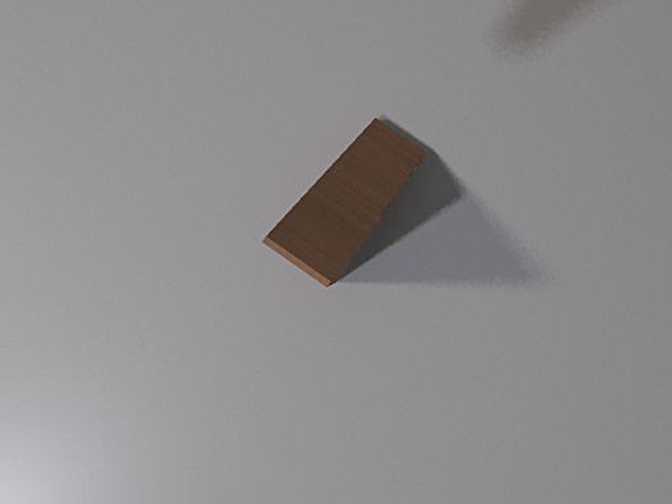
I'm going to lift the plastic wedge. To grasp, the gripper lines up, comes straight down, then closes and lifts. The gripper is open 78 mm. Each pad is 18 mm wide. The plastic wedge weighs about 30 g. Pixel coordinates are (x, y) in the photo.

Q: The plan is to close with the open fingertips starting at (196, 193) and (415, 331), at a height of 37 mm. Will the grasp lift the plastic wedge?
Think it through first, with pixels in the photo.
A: Way in: clear.
The fingers overlap it by 10 mm from their tips.
Width at the pads: 22 mm
Once gripped, the pads press on it head-on.
Weight: about 30 g
Center of mass: (340, 215), 17 mm horizontally from the middle of where it's gripped
The pads can hold that.
Answer: Yes.
